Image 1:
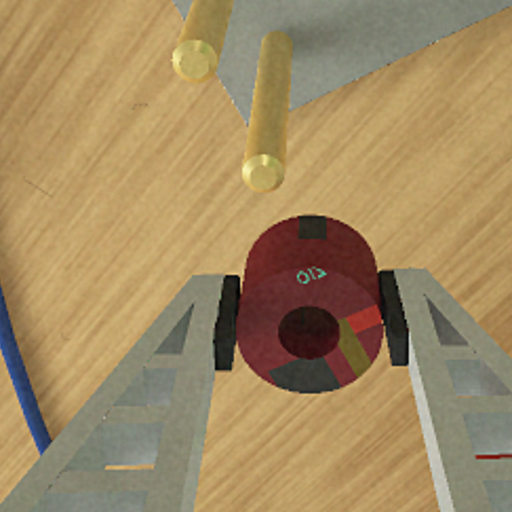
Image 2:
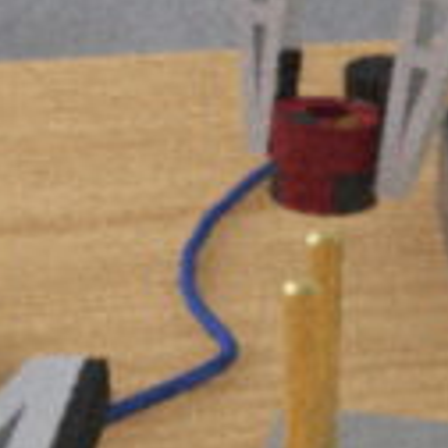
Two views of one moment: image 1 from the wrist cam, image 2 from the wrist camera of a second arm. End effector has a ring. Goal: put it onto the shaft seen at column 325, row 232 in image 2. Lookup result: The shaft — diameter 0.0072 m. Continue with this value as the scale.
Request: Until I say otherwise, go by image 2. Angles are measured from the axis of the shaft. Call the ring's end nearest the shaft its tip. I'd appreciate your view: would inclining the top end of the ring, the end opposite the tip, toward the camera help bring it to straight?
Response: Yes
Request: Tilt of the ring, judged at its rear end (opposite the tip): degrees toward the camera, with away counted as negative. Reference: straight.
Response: -4.5°
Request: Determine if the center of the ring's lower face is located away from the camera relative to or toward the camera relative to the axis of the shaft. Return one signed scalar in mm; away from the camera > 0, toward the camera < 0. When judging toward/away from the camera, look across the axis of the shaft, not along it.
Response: -30.3
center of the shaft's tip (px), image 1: (194, 64)
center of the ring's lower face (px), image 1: (311, 273)
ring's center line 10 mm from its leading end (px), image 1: (310, 309)
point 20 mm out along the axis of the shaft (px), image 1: (177, 119)
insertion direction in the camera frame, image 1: [0.01, -0.52, 0.86]
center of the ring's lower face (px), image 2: (323, 198)
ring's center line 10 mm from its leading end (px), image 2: (327, 144)
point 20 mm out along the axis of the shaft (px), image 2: (326, 141)
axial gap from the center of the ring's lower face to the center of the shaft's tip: 21.3 mm
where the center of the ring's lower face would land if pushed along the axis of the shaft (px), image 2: (322, 303)
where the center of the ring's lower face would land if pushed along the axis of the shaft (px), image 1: (311, 202)
